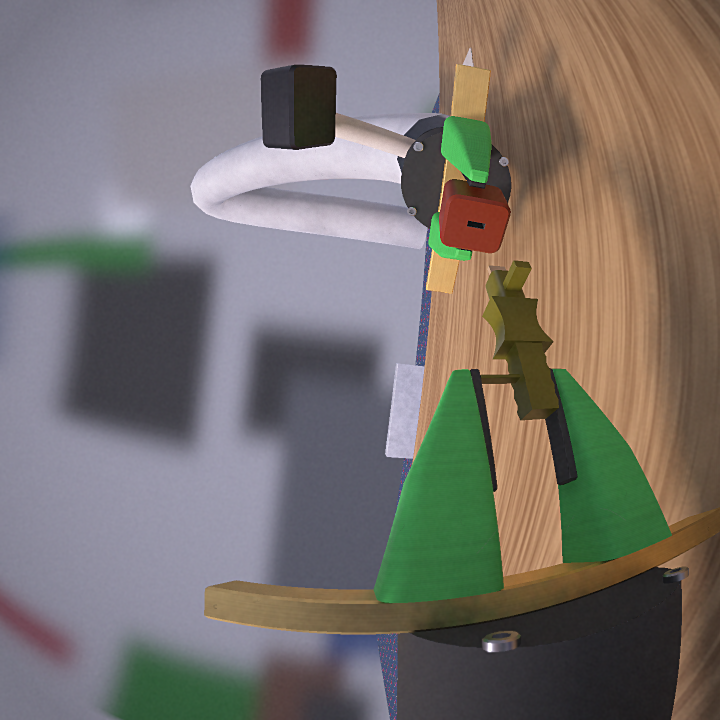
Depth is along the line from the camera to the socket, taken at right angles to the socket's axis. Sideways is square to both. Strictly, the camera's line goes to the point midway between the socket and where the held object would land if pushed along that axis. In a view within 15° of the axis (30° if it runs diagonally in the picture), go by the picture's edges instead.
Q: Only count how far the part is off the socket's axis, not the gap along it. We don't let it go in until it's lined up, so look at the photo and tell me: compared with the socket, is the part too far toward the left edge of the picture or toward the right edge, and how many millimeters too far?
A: Toward the right edge, 2.9 mm
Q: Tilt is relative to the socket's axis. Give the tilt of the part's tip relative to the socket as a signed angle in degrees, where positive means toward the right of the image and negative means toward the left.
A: -5°
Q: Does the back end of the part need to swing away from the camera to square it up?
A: No
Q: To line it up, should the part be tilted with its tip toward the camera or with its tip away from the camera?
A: Tilt it 10° with its tip away from the camera.
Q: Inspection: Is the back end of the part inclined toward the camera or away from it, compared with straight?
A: The back end is inclined 10° away from the camera.
